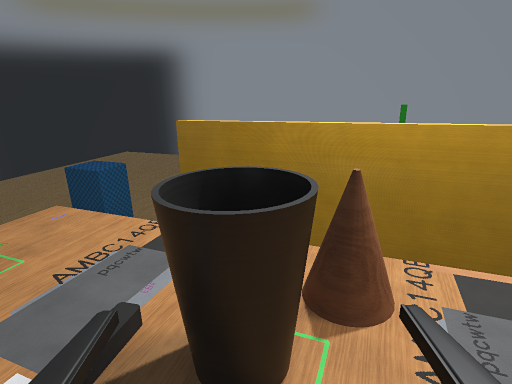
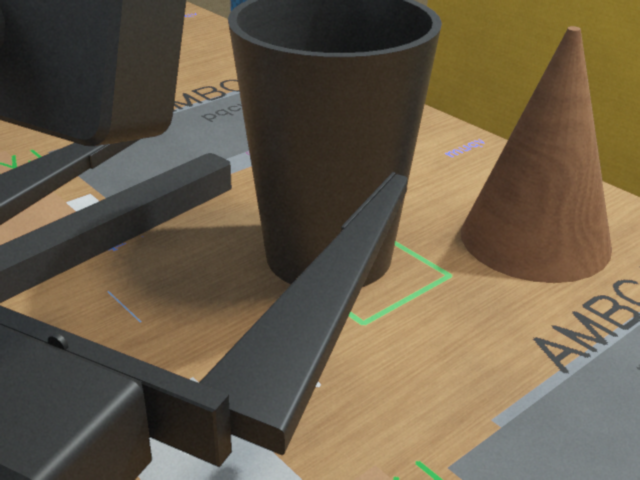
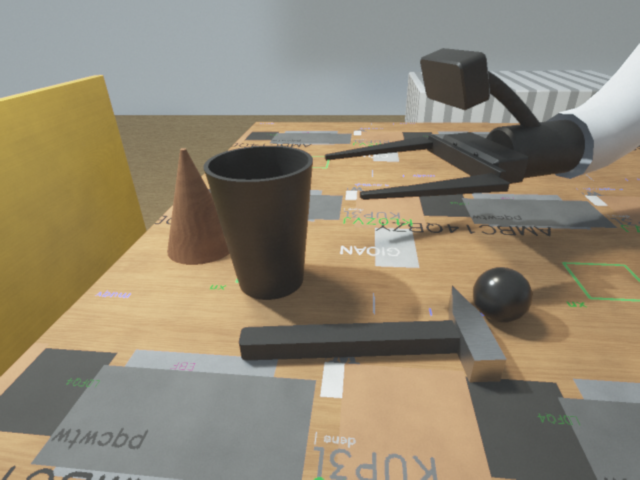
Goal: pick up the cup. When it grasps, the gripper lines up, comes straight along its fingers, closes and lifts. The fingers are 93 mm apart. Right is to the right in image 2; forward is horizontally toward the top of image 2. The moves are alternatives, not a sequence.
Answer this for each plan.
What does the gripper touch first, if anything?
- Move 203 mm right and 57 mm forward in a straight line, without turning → The cup
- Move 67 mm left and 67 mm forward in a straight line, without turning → Nothing
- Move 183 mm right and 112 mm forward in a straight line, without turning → The cup
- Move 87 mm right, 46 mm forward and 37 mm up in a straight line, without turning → The cup
